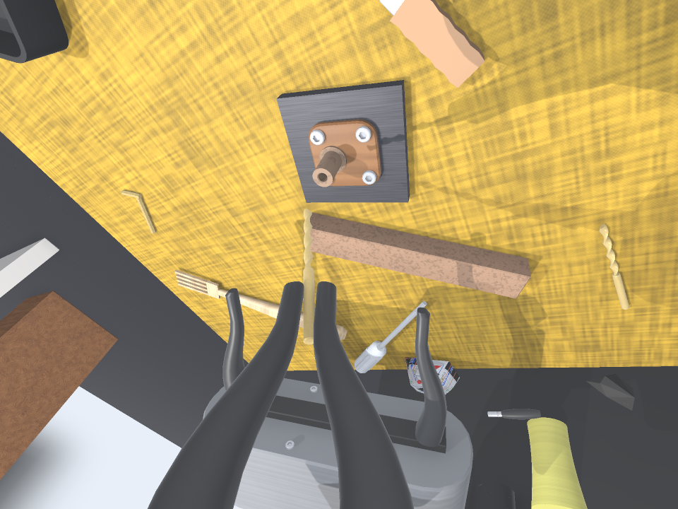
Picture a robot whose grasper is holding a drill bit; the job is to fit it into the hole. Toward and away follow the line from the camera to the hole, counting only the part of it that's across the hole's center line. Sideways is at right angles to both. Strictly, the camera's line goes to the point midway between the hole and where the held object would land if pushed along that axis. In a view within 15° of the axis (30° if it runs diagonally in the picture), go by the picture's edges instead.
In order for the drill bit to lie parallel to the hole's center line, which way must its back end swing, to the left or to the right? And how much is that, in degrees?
16° left
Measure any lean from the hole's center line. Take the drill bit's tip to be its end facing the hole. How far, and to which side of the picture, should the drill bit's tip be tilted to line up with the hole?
16° to the right
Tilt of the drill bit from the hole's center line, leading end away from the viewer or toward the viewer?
away
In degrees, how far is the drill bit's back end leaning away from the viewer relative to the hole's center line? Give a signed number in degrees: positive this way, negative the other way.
-11
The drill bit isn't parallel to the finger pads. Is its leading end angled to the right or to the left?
left
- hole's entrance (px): (322, 177)
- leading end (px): (307, 211)
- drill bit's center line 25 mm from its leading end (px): (308, 252)
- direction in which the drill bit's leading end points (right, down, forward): [-0.08, -0.67, 0.74]
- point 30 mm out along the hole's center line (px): (299, 218)
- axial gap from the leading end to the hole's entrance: 23.6 mm
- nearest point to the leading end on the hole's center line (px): (304, 208)
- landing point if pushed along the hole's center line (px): (325, 180)
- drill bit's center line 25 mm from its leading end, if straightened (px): (284, 252)
